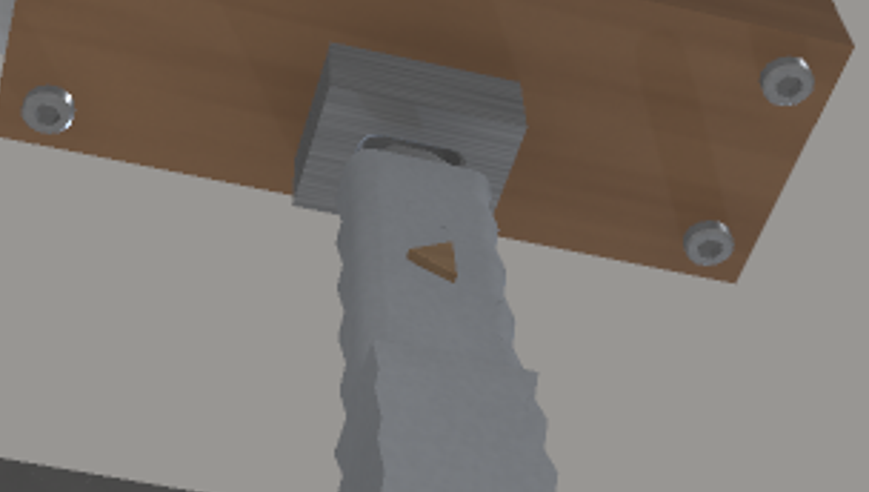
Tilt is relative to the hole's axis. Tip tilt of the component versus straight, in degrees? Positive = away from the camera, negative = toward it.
+6°

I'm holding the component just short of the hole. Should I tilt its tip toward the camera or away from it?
Toward the camera.

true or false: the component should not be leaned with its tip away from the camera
true

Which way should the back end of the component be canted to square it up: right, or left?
It should be canted left.

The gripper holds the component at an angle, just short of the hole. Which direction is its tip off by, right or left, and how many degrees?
Left, 2 degrees

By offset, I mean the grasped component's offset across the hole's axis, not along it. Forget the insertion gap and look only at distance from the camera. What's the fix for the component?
Move it away from the camera.

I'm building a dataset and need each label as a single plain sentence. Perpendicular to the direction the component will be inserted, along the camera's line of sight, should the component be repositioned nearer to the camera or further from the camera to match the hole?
It should be repositioned further from the camera.

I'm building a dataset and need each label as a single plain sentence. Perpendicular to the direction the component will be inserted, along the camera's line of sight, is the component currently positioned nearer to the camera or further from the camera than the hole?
It is positioned nearer to the camera.
